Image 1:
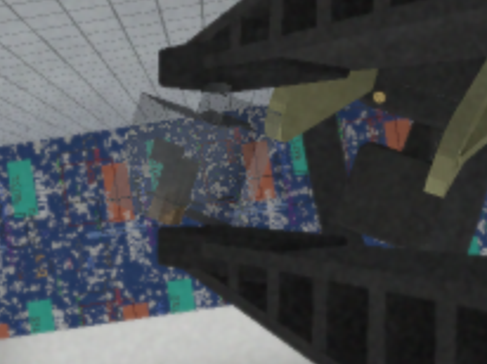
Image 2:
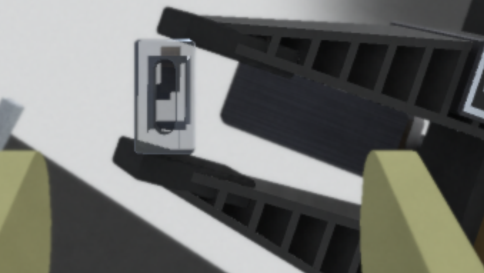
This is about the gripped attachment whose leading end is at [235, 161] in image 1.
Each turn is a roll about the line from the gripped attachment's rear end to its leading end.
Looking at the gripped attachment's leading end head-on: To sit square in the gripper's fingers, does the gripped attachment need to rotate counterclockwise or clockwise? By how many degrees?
clockwise, 19°
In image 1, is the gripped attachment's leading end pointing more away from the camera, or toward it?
away
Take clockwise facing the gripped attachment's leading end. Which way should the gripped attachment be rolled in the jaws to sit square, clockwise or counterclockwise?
clockwise
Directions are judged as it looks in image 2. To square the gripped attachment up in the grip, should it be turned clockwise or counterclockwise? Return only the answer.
clockwise
